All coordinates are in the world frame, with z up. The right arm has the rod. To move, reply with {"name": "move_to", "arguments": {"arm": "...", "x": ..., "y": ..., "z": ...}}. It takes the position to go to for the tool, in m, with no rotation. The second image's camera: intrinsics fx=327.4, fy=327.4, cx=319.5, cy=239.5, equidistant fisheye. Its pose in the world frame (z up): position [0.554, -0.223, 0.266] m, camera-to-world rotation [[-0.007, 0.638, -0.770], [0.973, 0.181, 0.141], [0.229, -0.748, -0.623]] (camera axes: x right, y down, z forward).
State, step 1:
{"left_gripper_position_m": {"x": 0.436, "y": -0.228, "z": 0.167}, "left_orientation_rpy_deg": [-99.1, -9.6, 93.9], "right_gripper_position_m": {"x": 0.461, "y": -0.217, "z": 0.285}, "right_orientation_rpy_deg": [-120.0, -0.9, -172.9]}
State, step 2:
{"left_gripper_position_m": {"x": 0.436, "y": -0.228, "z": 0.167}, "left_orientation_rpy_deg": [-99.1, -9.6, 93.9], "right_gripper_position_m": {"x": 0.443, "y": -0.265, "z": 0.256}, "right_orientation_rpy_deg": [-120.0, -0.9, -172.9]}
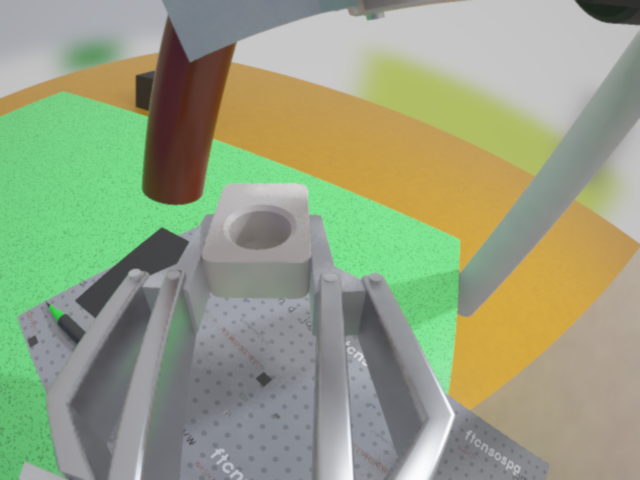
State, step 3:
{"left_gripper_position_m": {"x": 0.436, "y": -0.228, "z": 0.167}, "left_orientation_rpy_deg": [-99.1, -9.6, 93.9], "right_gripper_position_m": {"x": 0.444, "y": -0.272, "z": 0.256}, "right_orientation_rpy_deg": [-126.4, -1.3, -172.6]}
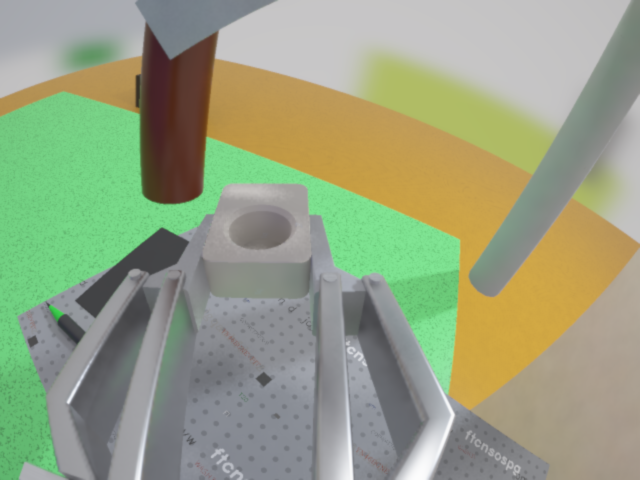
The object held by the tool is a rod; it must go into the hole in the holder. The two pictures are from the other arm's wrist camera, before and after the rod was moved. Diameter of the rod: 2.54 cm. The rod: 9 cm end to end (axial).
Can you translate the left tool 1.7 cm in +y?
{"name": "move_to", "arguments": {"arm": "left", "x": 0.436, "y": -0.211, "z": 0.167}}
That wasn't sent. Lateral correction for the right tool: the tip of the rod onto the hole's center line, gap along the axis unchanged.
{"name": "move_to", "arguments": {"arm": "right", "x": 0.444, "y": -0.238, "z": 0.262}}
